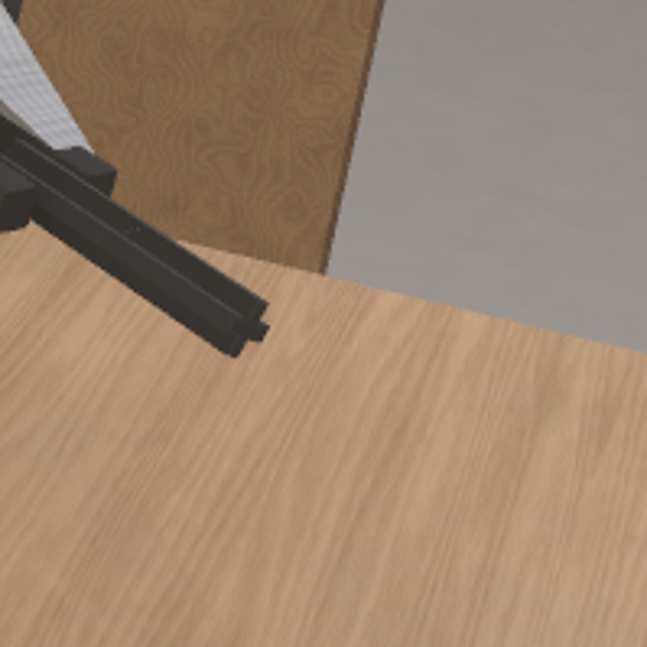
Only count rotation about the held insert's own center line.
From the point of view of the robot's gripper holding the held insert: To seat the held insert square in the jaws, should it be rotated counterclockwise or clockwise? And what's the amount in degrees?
clockwise, 24°
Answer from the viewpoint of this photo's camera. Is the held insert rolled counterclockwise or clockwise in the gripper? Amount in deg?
clockwise, 24°
